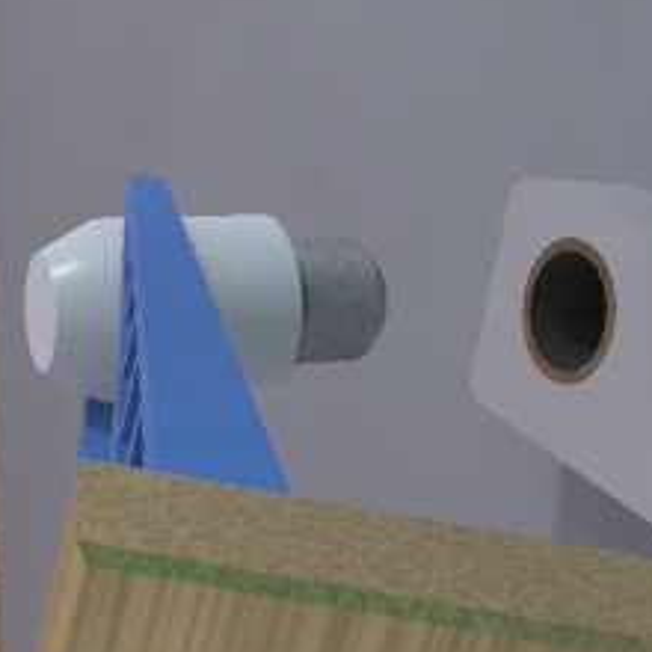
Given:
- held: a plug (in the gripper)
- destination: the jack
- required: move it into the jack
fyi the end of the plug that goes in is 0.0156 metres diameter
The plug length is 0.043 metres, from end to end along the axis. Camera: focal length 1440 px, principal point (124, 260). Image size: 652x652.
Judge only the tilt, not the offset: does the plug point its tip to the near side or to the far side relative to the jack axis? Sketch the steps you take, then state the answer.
Tip at (366, 298)
30 mm back along its center line: (141, 307)
If it were straight, that would be at (145, 288)
The difference has a component of 3.2 px to the far side
At about 2.97 px/mm, that's 3.2 / 2.97 = 1.1 mm
Its tail end leans asin(1.1 / 30) = 2° that way, so its tip points to the near side
Answer: Near side
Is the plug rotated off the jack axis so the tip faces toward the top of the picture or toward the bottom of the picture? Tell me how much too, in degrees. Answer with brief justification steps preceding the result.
Tip at (366, 298)
30 mm back along its center line: (141, 307)
If it were straight, that would be at (145, 288)
The difference has a component of 19.7 px toward the bottom of the picture
At about 8.35 px/mm, that's 19.7 / 8.35 = 2.4 mm
Its tail end leans asin(2.4 / 30) = 5° that way, so its tip points toward the top of the picture
Answer: Up, 5°
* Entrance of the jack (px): (567, 310)
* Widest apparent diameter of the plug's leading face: 86 px
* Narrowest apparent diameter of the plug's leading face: 40 px
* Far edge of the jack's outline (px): (529, 309)
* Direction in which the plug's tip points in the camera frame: [0.95, -0.03, 0.31]
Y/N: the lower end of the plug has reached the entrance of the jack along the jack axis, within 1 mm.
No
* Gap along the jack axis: 29.4 mm
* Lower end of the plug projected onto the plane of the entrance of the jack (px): (560, 306)
